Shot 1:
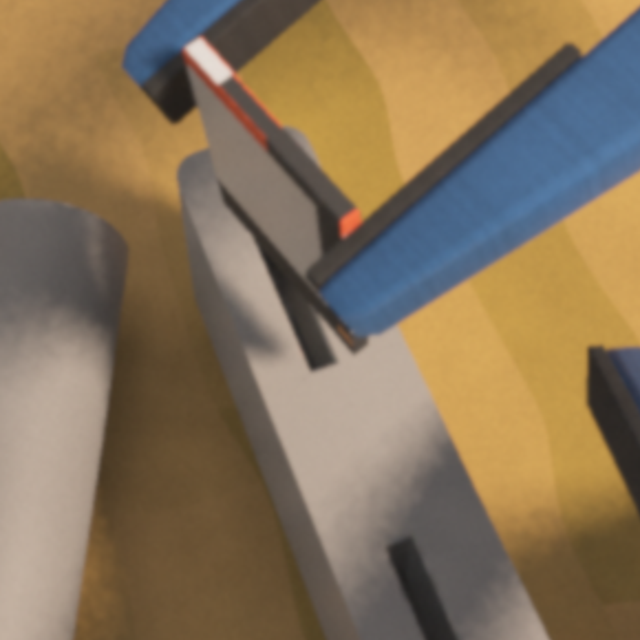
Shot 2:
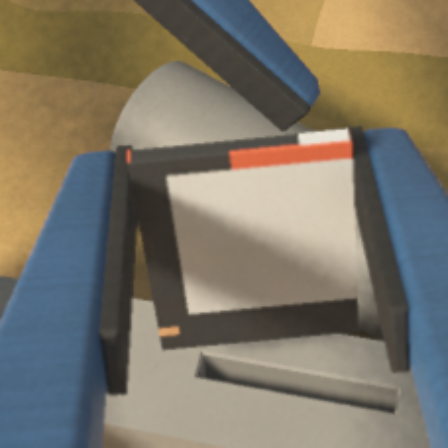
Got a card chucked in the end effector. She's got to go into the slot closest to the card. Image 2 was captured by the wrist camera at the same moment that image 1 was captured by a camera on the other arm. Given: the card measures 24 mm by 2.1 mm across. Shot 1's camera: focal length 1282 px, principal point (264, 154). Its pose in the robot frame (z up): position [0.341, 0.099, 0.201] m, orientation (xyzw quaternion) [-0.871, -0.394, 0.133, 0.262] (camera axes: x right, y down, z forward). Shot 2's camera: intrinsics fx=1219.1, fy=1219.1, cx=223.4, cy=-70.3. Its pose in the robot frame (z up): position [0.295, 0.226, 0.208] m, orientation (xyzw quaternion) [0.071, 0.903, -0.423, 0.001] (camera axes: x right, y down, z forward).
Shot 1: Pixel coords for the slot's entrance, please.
(283, 276)

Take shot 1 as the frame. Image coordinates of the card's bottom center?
(293, 272)

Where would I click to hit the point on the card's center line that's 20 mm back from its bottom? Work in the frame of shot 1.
(278, 187)

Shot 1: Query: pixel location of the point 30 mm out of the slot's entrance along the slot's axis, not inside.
(279, 131)

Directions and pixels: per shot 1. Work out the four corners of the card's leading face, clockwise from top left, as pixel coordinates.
(223, 203), (238, 193), (368, 345), (353, 356)

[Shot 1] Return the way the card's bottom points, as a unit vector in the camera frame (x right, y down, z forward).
[0.09, 0.49, 0.86]

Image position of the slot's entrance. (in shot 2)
(296, 381)

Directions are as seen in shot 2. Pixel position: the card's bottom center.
(260, 335)

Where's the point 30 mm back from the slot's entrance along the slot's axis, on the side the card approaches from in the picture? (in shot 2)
(290, 238)

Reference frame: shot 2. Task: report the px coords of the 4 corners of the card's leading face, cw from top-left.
(162, 337), (356, 318), (359, 332), (162, 351)

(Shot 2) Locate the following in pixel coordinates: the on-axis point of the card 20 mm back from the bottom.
(247, 222)

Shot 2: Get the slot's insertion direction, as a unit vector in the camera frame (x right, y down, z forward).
[0.06, 0.76, 0.64]

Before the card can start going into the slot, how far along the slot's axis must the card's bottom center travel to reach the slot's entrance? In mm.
8.7 mm

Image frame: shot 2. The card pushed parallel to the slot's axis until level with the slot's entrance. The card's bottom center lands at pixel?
(263, 373)

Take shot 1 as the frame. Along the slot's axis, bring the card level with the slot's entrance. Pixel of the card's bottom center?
(294, 308)

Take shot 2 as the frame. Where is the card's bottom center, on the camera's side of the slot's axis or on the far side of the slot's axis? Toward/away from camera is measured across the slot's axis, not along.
Far side

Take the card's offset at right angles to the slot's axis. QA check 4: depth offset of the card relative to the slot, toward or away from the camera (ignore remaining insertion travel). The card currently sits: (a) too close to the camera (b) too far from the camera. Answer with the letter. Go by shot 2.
b

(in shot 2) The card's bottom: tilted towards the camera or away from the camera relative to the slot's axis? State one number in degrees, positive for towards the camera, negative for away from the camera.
6

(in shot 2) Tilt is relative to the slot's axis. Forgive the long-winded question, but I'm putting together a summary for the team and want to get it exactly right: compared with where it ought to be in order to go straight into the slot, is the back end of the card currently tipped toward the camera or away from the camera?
Away

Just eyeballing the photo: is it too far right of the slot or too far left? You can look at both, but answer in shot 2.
It's too far left.

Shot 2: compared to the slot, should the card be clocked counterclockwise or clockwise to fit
clockwise

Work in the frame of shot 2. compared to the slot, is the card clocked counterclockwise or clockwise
counterclockwise

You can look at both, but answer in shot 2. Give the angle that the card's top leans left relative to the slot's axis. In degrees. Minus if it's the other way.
1

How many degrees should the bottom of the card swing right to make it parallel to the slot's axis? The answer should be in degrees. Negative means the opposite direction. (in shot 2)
-1

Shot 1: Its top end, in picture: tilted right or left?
left

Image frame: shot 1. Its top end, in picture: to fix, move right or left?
right
